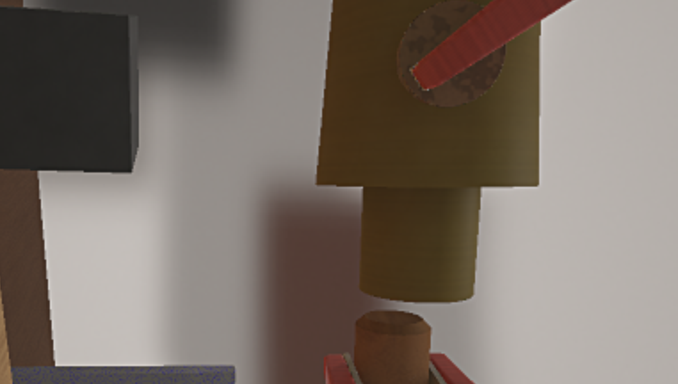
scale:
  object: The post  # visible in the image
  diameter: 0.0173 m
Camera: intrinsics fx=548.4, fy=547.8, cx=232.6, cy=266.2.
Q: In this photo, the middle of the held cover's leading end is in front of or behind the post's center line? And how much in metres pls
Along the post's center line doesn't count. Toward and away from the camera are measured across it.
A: 0.005 m in front
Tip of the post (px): (393, 316)
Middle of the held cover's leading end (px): (414, 291)
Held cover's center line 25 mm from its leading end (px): (420, 177)
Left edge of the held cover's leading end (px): (359, 287)
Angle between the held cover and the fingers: 54.1°
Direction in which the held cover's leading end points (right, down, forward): [0.00, 0.99, 0.17]
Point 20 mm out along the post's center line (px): (397, 232)
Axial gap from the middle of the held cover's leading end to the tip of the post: 0.008 m
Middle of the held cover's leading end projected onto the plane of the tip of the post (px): (412, 324)
